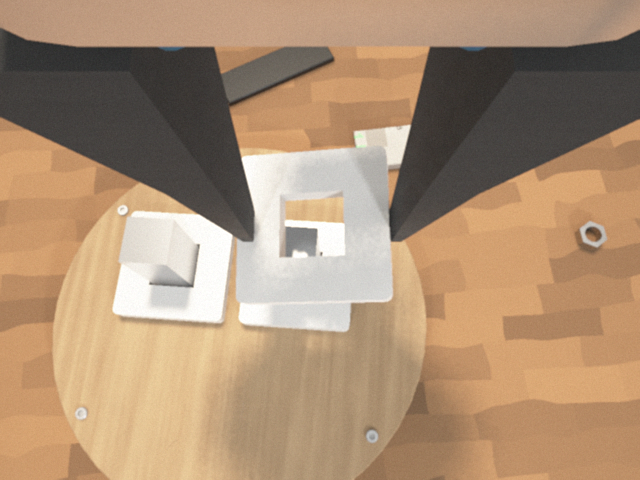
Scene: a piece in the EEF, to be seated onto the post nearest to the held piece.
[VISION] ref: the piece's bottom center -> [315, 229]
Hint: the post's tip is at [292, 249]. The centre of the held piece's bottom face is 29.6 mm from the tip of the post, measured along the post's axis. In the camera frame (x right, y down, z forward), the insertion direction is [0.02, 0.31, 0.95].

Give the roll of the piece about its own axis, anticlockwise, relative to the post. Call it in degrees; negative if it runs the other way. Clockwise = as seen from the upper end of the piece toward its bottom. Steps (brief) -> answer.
Across its bottom, its midline runs from [245, 232] to [390, 225]
Matched to the post, that would run from [245, 227] to [390, 230]
So it's rolled about 4° anticlockwise
Answer: 4

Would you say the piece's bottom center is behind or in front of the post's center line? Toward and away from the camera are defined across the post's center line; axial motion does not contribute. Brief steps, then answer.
Bottom at [315, 229], post at [292, 249]
Gap along the axis ≈ 29.6 mm
Pushed straight on, it lands at [318, 252]
Its miss has a component of 7.7 px toward the viewer
Scale that way ≈ 2.32 px/mm
Offset = 7.7 / 2.32 = 3.3 mm
Answer: in front

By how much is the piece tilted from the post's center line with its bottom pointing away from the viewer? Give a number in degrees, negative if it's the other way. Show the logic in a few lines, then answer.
Bottom at [315, 229]
10 mm back along its center line: [310, 222]
If it were straight, that would be at [314, 219]
The difference has a component of 1.9 px toward the viewer
At about 2.79 px/mm, that's 1.9 / 2.79 = 0.7 mm
Its upper end leans asin(0.7 / 10) = 4° that way, so its bottom points away from the viewer
Answer: 4

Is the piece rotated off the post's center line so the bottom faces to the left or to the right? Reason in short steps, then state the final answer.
Bottom at [315, 229]
10 mm back along its center line: [310, 222]
If it were straight, that would be at [314, 219]
The difference has a component of 5.3 px to the left
At about 2.96 px/mm, that's 5.3 / 2.96 = 1.8 mm
Its upper end leans asin(1.8 / 10) = 10° that way, so its bottom points to the right
Answer: right

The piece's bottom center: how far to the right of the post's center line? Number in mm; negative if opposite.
10.4

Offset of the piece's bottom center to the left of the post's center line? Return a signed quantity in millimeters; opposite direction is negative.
-10.4
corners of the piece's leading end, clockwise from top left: [246, 164], [387, 153], [393, 301], [243, 305]
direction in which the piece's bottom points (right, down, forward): [0.18, 0.20, 0.96]
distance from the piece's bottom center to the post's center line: 10.9 mm
